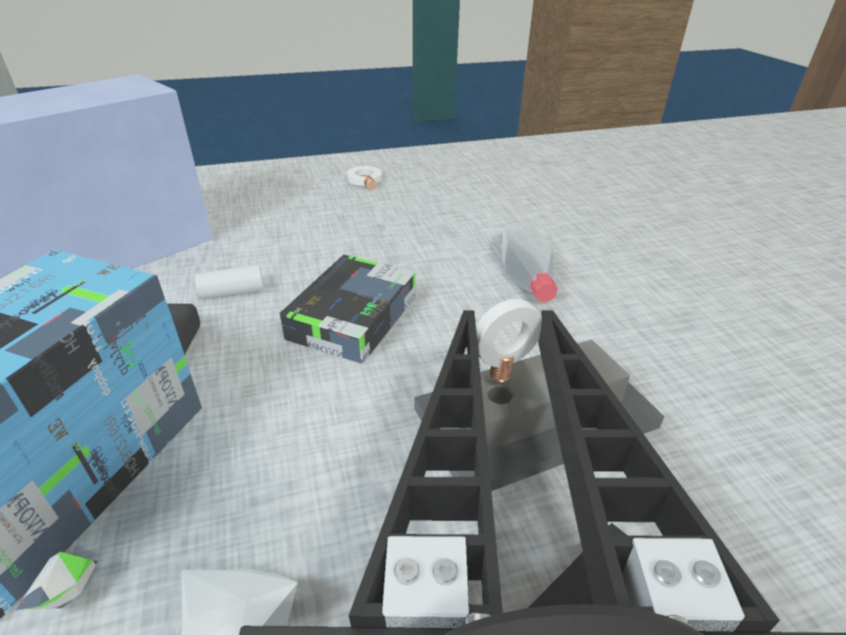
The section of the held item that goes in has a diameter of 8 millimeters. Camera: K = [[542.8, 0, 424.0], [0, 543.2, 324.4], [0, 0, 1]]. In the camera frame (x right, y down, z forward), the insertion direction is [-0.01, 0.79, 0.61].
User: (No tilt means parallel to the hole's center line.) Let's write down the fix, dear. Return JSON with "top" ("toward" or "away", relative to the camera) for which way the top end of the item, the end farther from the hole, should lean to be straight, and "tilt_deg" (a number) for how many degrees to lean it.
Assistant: {"top": "toward", "tilt_deg": 3}

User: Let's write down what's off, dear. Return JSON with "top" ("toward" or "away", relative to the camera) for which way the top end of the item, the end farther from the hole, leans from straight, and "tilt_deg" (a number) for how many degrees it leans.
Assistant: {"top": "away", "tilt_deg": 3}

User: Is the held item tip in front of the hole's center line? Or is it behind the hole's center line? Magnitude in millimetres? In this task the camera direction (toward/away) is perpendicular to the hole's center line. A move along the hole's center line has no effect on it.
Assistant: 4.9 mm behind
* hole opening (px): (500, 394)
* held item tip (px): (499, 375)
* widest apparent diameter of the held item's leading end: 21 px
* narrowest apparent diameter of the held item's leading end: 13 px
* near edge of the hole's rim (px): (498, 402)
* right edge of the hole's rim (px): (512, 395)
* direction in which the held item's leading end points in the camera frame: [-0.08, 0.81, 0.57]
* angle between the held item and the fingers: 94°
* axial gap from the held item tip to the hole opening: 4.6 mm
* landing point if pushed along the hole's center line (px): (498, 384)
